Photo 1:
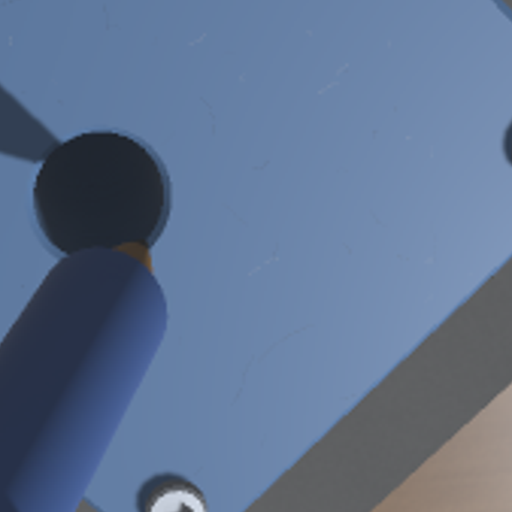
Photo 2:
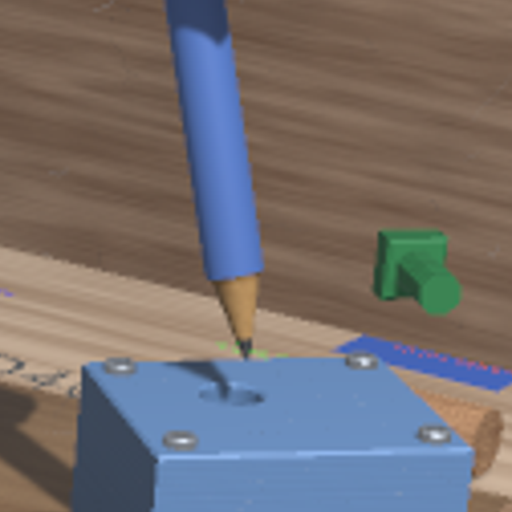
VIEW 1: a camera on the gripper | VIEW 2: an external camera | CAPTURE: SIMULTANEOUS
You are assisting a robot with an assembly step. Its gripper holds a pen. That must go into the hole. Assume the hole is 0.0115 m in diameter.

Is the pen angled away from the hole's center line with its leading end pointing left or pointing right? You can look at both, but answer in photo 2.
right
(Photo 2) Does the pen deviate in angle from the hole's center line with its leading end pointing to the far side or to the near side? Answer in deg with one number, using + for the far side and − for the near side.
-7
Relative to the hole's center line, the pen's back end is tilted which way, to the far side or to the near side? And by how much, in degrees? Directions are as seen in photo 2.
far side, 7°
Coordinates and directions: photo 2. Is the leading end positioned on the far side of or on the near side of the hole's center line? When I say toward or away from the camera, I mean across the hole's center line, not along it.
near side
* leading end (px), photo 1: (142,244)
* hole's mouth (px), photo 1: (98,200)
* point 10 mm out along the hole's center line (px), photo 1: (104,238)
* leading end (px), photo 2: (247,359)
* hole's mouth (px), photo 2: (231,393)
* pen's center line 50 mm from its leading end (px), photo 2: (205,77)
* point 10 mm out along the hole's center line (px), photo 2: (236,340)
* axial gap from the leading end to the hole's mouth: 0.0075 m
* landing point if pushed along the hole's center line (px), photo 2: (243,399)
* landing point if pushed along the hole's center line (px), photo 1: (136,215)
